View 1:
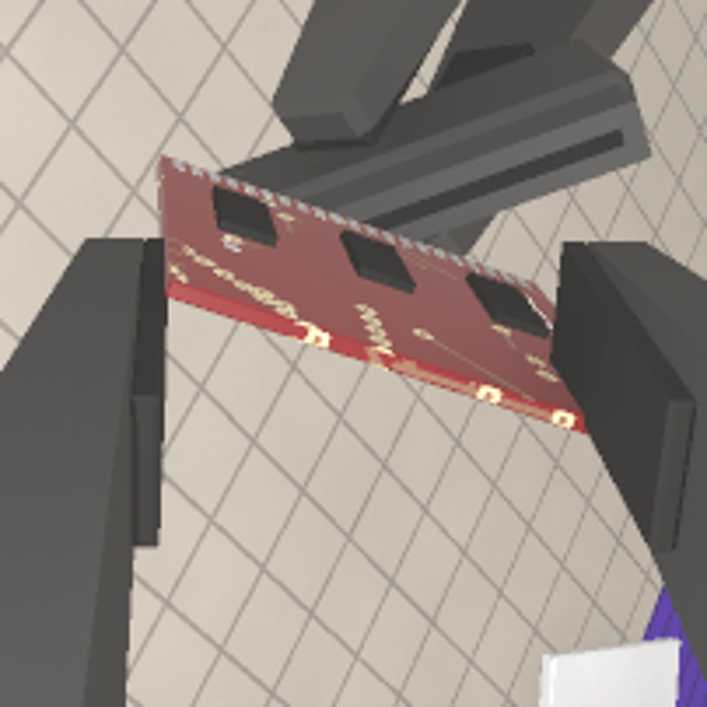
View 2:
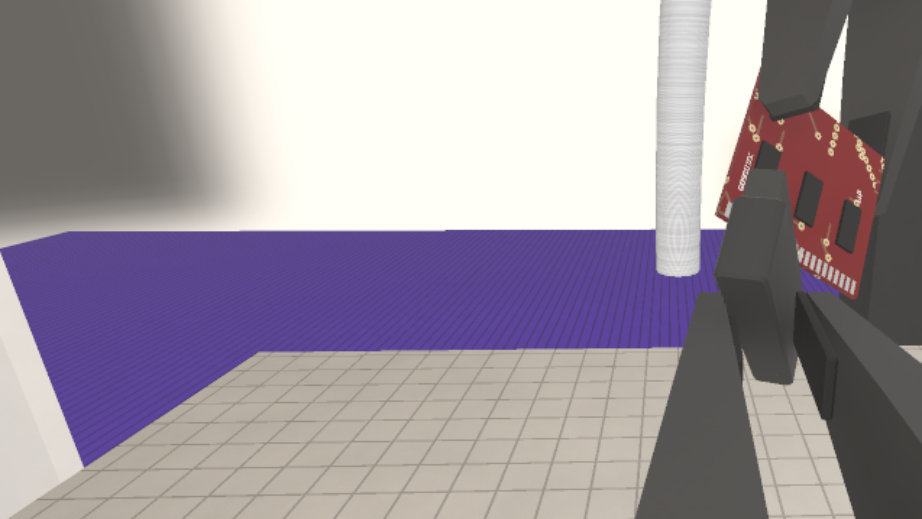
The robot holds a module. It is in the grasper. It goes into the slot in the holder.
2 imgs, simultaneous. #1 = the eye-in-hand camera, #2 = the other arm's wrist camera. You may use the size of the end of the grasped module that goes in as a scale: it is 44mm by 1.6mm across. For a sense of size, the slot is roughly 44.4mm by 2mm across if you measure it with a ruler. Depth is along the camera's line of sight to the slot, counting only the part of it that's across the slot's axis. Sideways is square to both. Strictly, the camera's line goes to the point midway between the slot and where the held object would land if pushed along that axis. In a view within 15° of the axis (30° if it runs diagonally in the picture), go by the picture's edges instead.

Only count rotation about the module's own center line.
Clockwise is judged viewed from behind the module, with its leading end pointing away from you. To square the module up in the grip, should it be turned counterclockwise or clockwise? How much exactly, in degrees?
counterclockwise, 19 deg

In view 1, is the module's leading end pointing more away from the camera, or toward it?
away

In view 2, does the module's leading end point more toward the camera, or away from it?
toward

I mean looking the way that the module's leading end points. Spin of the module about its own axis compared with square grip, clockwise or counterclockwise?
clockwise
